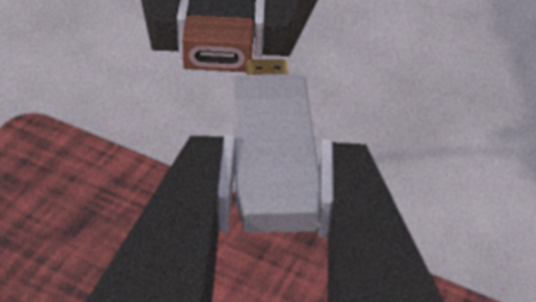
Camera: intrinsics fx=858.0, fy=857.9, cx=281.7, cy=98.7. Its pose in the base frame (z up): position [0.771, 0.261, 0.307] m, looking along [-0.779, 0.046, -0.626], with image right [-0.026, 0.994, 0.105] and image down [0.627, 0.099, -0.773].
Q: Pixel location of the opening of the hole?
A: x=216, y=57
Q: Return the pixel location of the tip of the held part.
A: x=266, y=62
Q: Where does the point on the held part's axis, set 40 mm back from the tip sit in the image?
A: x=279, y=209
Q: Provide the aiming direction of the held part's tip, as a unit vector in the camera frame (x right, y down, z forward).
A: [-0.07, -0.62, 0.78]
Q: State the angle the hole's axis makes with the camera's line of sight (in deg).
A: 39 degrees
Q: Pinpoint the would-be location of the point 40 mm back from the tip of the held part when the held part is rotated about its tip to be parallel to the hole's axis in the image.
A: x=255, y=218
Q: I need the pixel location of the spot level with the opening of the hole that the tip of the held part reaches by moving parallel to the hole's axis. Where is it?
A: x=267, y=58
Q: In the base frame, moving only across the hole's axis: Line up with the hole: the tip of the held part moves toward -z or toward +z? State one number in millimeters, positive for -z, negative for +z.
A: +0.8
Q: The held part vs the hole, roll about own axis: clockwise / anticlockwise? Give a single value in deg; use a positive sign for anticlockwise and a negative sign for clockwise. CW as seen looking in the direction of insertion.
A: 0
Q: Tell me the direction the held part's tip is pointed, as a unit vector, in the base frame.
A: [-1.00, -0.09, -0.01]
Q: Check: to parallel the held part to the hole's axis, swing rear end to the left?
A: yes
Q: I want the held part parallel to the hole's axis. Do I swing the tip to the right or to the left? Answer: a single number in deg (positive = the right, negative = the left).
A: +5
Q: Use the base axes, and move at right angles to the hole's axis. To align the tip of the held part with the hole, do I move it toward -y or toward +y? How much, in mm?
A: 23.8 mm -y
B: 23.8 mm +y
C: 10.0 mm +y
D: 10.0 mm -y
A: D
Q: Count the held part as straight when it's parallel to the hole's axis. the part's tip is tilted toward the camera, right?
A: no
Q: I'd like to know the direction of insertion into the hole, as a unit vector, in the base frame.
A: [-1.00, 0.00, 0.05]
